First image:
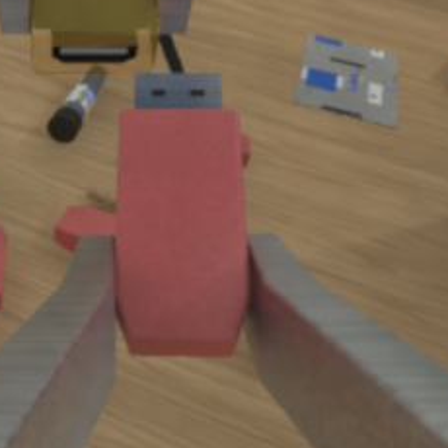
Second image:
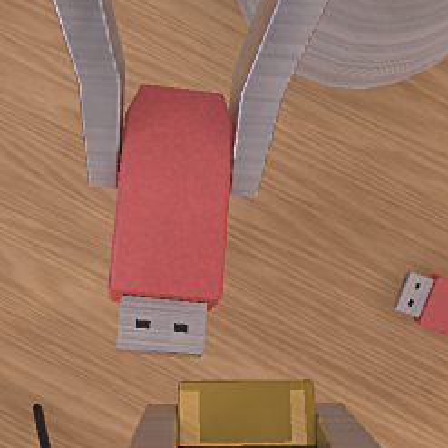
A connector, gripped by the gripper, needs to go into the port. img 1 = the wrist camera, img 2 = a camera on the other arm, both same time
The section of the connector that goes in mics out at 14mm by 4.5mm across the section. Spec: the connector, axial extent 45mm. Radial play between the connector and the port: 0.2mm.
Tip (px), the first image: [177, 80]
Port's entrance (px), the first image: [94, 55]
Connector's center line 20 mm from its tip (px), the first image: [178, 185]
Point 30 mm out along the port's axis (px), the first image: [102, 217]
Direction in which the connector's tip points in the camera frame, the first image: [0.04, -0.86, 0.51]
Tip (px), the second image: [158, 354]
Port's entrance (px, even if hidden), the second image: [243, 385]
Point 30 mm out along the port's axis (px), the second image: [237, 211]
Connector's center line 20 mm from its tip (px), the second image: [168, 237]
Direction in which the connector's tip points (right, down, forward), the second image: [-0.08, 0.98, -0.21]
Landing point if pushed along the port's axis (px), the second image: [158, 386]
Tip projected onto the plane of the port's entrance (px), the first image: [174, 54]
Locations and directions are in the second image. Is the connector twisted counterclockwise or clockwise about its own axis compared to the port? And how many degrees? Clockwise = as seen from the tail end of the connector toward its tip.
Counterclockwise, 6 degrees
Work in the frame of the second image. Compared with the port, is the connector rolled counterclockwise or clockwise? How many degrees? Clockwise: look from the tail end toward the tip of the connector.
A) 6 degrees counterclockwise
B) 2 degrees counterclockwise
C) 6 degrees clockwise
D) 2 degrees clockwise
A
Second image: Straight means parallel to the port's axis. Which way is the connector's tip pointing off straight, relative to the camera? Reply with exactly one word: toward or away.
away
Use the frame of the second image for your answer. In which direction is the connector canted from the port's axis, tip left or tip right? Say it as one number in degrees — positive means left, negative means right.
5
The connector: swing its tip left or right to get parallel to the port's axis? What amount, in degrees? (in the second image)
Right, 5 degrees
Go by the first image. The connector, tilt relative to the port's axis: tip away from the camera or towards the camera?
Away
